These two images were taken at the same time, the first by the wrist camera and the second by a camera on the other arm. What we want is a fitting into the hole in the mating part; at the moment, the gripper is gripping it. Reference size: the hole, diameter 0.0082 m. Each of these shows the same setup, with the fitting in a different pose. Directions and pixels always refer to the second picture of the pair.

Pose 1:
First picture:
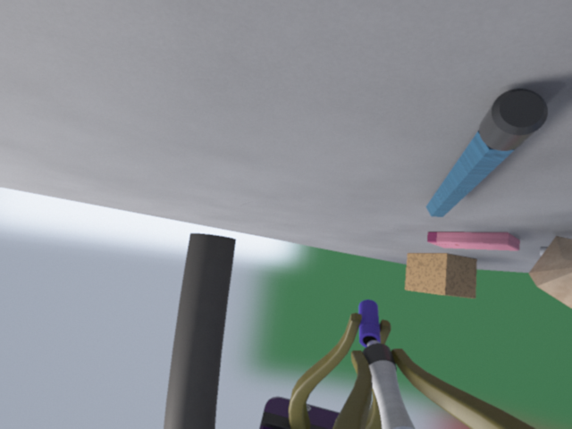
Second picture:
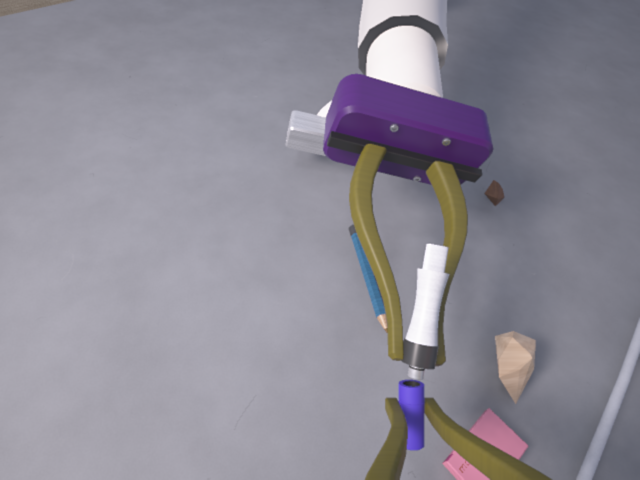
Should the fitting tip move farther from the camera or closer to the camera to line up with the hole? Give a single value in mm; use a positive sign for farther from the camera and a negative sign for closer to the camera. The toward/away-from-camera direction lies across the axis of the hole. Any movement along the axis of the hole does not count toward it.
-1.0

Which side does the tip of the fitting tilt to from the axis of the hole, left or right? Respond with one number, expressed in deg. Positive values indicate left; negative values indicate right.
10

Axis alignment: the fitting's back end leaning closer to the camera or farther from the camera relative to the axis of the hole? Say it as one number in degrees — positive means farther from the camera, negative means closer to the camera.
5

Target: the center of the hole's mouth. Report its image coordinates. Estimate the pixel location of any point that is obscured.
(411, 383)

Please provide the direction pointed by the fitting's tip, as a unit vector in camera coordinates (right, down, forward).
[-0.18, 0.98, -0.06]

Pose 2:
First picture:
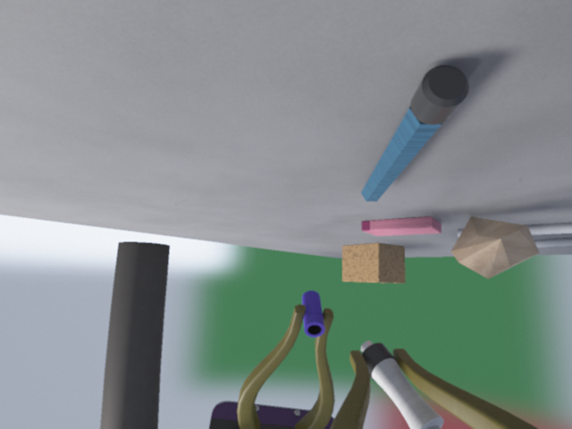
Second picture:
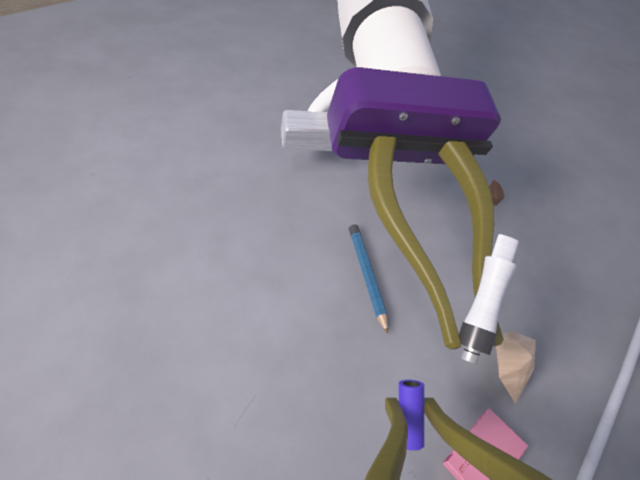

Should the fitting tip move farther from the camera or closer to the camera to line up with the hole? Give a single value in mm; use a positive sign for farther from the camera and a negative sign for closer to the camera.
-10.9

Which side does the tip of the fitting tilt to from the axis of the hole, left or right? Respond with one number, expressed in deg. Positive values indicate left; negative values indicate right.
18

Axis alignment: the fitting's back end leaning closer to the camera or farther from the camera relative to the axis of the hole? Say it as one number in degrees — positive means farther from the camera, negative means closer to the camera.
11

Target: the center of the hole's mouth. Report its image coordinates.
(411, 383)

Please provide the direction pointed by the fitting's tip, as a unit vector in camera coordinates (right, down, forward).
[-0.35, 0.93, -0.09]

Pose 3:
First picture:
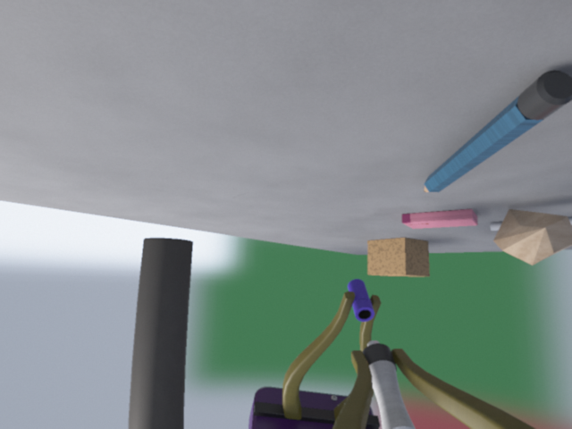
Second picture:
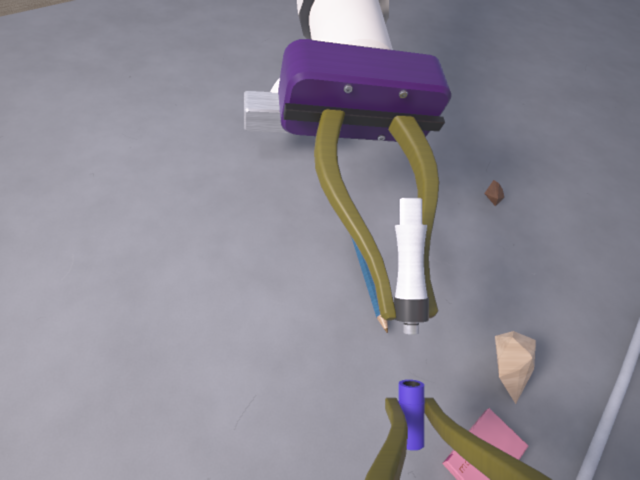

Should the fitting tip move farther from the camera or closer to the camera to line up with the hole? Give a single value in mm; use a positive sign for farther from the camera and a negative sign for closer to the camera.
0.0

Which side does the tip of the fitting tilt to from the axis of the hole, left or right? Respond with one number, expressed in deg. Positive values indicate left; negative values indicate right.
0

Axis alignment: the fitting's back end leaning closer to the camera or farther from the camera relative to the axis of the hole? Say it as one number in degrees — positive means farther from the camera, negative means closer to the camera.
0

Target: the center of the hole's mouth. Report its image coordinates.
(411, 383)

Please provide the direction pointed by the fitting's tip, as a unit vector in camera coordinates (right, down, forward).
[0.00, 1.00, -0.02]

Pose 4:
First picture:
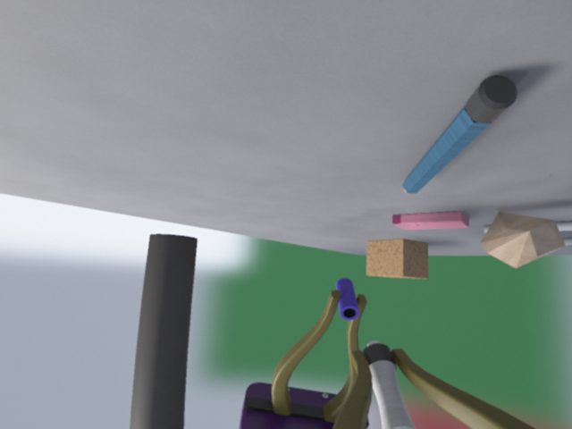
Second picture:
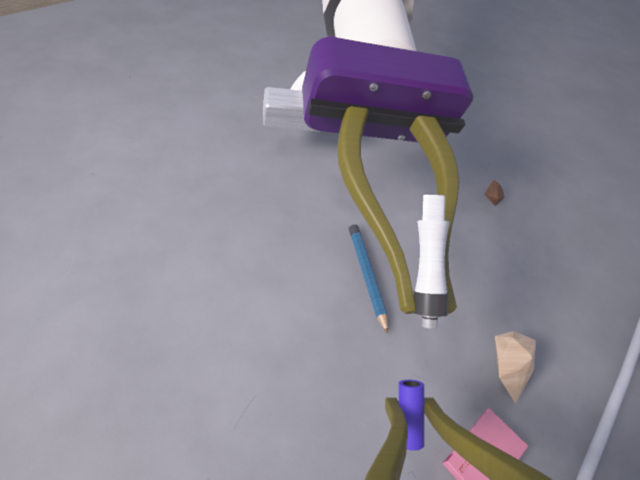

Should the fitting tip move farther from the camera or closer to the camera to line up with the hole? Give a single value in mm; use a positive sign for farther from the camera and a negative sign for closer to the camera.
-5.3

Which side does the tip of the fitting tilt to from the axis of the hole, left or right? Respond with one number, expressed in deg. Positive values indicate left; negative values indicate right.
2

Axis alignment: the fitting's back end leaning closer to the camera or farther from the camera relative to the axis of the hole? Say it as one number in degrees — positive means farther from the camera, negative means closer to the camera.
1

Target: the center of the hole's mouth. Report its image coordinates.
(411, 383)

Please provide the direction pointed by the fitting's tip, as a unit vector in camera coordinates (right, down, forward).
[-0.04, 1.00, -0.02]
